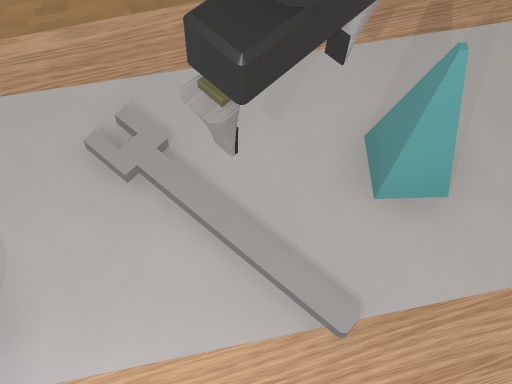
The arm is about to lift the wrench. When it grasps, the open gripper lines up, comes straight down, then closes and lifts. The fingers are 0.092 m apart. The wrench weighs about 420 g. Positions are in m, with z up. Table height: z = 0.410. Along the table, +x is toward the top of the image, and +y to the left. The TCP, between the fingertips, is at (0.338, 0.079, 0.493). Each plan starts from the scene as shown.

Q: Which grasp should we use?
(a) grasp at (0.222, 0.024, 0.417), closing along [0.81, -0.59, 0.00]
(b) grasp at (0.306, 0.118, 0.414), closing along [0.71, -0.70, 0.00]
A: (b)

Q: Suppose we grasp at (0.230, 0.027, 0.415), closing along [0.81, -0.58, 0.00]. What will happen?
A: It swings in the fingers, since they grip too far from its center of mass.

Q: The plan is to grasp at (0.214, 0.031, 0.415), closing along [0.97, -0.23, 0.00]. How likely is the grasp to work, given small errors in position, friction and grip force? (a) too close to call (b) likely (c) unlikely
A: c

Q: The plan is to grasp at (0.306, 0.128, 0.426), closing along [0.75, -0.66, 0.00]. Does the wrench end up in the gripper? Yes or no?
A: No

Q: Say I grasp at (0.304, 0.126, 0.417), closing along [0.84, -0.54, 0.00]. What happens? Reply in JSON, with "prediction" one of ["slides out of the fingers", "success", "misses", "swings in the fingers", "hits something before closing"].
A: {"prediction": "success"}

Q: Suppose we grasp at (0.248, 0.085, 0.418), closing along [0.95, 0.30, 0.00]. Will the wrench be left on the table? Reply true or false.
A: true

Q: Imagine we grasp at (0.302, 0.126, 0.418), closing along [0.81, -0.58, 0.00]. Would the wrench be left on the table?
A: No.

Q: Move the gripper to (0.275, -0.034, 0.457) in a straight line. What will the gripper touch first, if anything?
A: The plastic pyramid

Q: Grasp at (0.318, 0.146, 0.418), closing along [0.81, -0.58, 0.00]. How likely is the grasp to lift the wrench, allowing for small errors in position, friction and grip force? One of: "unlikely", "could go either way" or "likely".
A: likely

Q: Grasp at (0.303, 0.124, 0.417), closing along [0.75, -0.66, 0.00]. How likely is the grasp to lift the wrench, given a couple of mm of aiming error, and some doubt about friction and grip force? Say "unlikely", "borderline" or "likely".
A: likely
